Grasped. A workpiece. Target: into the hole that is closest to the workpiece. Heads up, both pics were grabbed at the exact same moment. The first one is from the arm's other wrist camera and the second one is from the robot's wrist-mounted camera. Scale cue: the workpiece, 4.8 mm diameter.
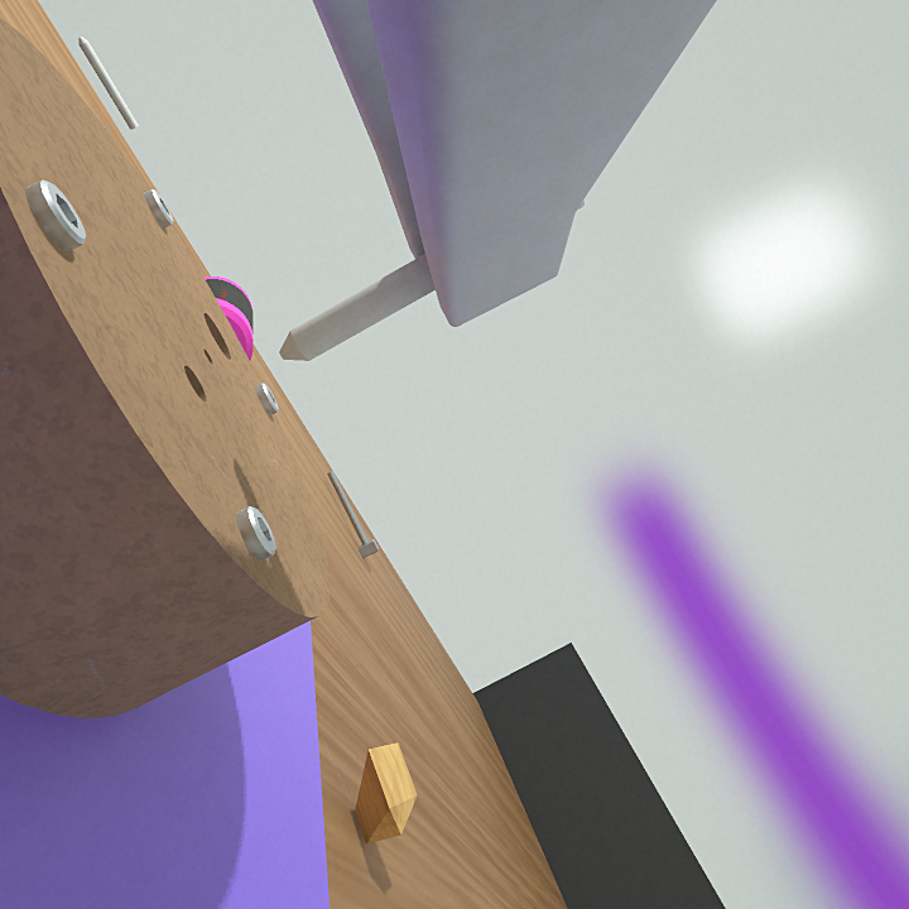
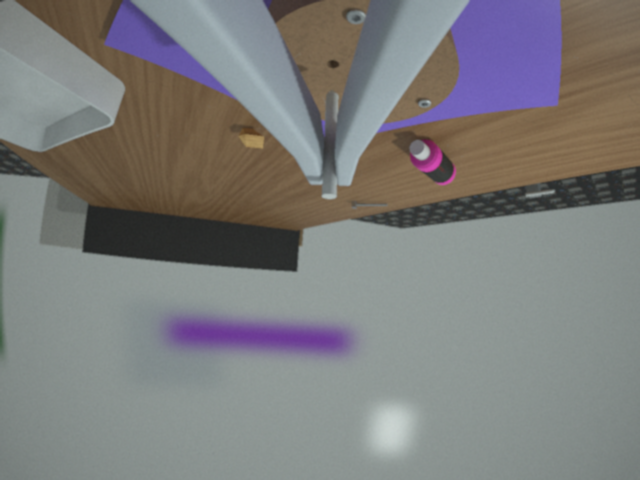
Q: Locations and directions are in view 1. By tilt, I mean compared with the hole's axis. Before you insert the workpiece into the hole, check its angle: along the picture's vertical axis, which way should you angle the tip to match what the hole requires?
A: Up
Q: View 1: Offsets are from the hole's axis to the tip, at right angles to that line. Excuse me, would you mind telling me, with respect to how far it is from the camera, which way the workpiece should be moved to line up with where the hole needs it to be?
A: Nearer the camera
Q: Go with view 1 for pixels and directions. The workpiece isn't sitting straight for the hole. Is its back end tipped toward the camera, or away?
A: Toward
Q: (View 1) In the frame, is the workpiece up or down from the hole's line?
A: It's down from the line in the frame.
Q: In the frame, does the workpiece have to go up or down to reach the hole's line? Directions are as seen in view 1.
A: It has to go up in the frame.
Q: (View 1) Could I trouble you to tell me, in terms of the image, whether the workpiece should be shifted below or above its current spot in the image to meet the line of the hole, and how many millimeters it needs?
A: Above, 2 mm
